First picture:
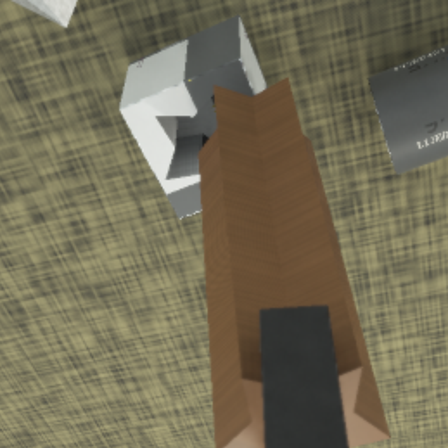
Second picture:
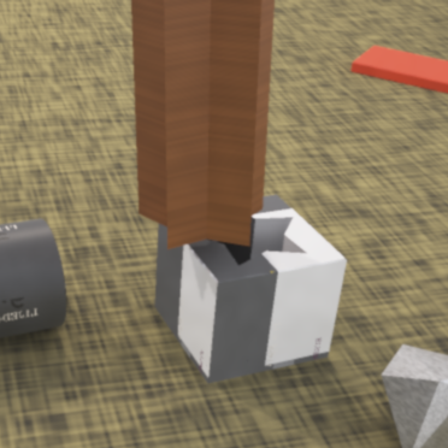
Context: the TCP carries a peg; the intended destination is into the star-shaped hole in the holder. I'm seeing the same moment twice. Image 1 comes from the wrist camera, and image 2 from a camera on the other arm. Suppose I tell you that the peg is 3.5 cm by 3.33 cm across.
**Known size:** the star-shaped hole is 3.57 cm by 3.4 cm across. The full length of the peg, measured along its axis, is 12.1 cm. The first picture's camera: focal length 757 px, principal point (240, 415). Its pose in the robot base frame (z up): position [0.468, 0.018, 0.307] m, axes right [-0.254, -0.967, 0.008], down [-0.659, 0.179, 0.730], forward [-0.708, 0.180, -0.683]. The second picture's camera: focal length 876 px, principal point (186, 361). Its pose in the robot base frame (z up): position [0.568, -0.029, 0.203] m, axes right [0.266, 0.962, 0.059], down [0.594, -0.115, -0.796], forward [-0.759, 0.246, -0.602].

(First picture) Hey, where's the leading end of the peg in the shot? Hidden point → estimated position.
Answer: (253, 129)
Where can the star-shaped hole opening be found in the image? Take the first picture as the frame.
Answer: (207, 145)
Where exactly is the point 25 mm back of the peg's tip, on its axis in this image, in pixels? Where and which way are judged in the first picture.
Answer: (260, 172)
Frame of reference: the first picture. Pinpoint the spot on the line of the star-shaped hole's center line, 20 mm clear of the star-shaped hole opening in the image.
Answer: (205, 177)
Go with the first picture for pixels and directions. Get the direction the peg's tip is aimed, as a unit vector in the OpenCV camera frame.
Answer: [-0.07, -0.73, 0.68]
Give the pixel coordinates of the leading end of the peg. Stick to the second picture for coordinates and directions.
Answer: (203, 221)
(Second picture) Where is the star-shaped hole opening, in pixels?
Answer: (249, 234)
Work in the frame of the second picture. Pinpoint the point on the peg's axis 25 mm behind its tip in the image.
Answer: (204, 134)
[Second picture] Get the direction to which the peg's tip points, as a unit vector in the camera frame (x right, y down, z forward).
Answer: [0.00, 0.80, 0.60]
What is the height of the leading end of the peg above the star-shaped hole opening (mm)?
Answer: 8
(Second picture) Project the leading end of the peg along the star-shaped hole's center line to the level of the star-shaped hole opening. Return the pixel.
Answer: (200, 247)
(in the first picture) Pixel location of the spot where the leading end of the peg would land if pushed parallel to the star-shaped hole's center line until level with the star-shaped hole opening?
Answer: (253, 116)
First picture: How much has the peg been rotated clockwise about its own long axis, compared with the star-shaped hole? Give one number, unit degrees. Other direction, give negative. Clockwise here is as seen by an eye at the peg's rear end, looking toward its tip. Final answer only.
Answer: 18
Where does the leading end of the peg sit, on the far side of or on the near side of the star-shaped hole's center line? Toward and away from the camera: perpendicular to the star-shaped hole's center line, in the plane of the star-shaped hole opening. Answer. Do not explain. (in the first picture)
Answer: near side
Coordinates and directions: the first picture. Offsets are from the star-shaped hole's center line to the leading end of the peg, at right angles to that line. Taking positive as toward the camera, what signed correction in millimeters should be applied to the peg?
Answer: -9 mm
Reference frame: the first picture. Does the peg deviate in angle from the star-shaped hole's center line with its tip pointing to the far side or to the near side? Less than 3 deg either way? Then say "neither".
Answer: neither
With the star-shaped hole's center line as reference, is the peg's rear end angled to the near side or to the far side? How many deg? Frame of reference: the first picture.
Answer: 0 deg
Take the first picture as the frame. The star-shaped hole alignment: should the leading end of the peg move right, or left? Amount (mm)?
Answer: 14 mm left
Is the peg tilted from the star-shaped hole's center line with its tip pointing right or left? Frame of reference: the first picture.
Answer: left
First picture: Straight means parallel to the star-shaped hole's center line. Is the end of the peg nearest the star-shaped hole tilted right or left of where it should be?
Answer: left
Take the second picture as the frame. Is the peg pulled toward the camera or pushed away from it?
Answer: pulled
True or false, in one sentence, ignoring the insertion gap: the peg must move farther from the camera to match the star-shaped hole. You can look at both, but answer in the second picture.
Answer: True, it must move farther from the camera.
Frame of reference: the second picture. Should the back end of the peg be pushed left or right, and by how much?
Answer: Right, 3°
